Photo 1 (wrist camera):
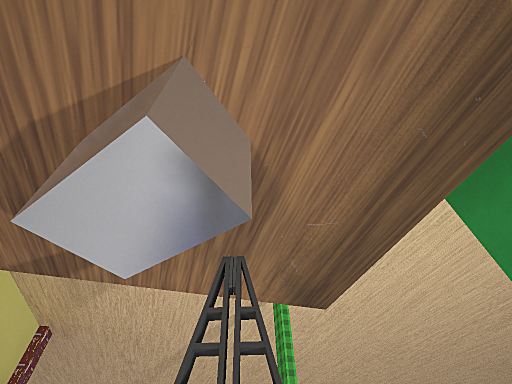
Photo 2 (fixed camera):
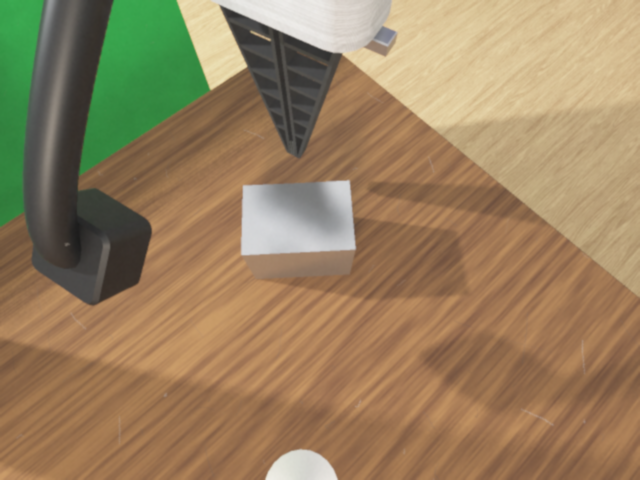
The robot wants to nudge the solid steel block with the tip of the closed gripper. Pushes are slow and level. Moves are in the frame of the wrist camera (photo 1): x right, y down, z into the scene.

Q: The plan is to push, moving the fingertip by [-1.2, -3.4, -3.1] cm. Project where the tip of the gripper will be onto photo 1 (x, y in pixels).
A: [197, 194]

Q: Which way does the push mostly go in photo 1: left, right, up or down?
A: up

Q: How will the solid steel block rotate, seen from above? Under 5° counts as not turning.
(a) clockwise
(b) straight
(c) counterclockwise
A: c

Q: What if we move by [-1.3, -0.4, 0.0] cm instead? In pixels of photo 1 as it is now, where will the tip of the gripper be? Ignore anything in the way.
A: [208, 253]

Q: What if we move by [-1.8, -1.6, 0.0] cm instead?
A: [197, 228]
